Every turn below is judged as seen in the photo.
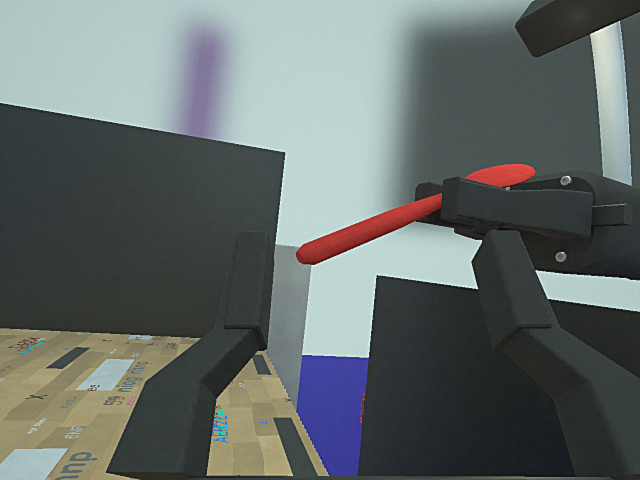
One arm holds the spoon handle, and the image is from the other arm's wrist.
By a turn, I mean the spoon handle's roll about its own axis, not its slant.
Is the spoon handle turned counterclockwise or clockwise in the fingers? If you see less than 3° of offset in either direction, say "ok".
clockwise

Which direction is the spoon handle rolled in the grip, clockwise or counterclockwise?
clockwise
